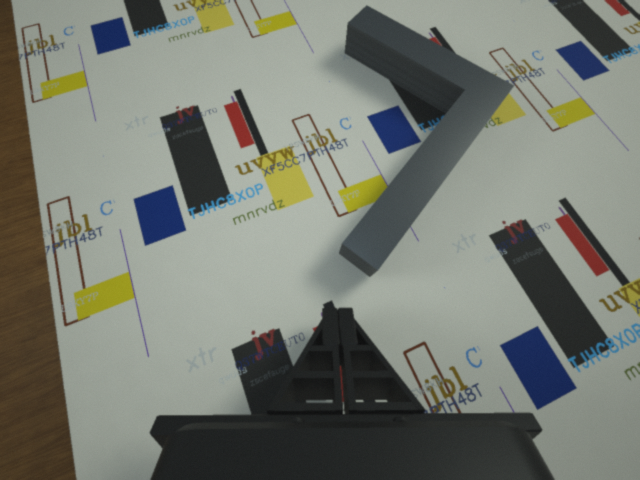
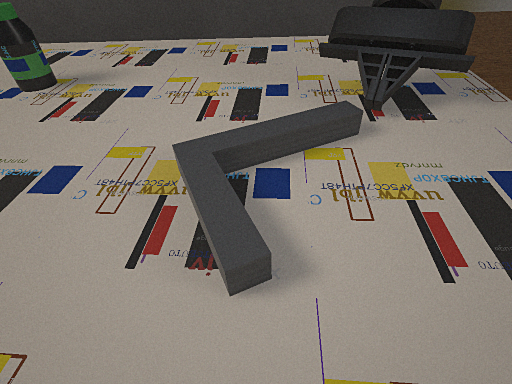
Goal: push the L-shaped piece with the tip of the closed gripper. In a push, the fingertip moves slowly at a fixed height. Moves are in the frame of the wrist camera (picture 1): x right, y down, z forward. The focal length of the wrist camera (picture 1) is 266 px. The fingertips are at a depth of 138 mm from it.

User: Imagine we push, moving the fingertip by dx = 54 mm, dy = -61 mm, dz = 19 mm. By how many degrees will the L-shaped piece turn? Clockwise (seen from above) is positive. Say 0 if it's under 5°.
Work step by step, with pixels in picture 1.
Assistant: The push goes from (336, 318) to (425, 205).
In picture 1, it goes mostly up.
The center of mass is at (420, 122).
The push's line passes right of the center of mass.
Pushing up, right of the center of mass, turns it counterclockwise.
Answer: -11
